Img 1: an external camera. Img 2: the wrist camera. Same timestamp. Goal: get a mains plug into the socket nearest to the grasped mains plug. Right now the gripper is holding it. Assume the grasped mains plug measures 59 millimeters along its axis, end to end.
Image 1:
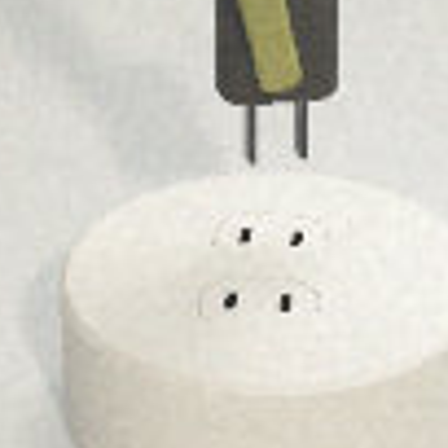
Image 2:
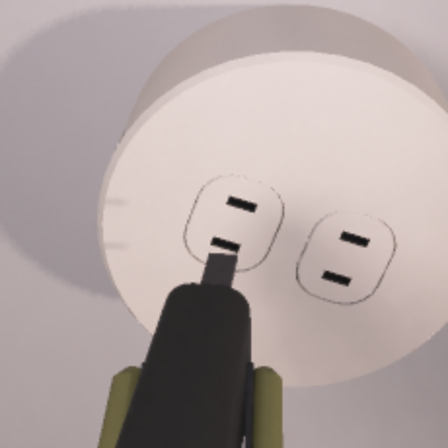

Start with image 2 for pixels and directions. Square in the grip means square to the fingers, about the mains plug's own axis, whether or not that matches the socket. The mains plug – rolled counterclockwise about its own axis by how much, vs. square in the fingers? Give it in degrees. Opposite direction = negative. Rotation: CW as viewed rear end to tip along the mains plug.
-0.1
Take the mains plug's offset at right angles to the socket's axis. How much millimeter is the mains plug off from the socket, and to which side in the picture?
1 mm to the left
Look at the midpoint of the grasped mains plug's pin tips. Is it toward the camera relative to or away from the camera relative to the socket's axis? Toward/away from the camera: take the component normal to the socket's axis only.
Toward
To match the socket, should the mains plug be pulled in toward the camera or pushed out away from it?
Pushed out
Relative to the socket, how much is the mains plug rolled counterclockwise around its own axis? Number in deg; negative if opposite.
+19.9
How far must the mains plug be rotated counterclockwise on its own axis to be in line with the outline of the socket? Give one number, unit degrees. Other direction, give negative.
-19.9
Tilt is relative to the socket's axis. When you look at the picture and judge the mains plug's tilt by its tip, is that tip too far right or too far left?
The tip is too far right.
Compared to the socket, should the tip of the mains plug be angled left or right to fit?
Left.
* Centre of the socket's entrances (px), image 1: (270, 236)
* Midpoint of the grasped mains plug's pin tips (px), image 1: (275, 159)
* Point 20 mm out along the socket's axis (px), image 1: (270, 163)
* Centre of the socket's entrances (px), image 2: (233, 224)
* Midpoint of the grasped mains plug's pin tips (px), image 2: (224, 280)
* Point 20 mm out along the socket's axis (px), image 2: (228, 283)
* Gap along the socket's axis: 21 mm
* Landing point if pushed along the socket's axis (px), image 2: (229, 220)
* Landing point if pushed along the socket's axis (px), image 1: (275, 234)
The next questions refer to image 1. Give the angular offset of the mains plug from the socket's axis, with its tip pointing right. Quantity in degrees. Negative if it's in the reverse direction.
-0.5
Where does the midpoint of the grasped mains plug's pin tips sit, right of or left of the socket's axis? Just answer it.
Right
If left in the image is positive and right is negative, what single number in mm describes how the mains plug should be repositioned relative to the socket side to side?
+1 mm
